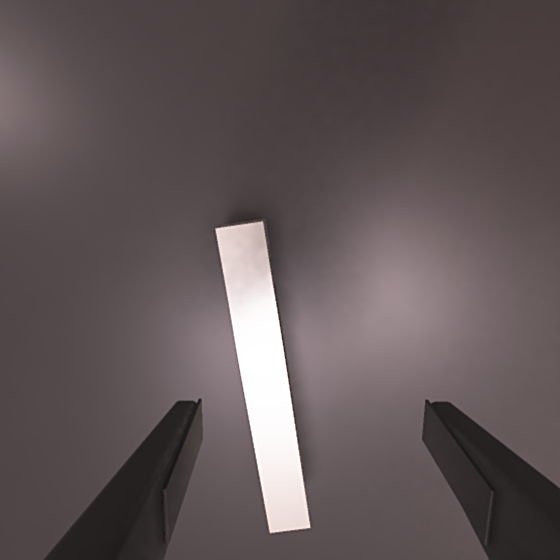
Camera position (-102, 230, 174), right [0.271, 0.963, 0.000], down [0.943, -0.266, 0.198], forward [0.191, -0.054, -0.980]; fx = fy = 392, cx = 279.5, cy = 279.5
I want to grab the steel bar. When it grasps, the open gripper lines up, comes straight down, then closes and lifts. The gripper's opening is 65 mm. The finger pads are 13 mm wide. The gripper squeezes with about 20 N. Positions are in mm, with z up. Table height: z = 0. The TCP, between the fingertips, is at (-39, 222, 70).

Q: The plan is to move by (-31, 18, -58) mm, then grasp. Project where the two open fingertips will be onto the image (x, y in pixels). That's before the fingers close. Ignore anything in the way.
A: (247, 269) and (401, 270)

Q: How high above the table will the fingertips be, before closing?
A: 12 mm

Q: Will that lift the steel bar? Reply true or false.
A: false

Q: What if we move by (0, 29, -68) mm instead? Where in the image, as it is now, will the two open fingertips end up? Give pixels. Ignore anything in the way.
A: (291, 322) and (432, 322)

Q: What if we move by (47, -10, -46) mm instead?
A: (233, 460) and (383, 461)
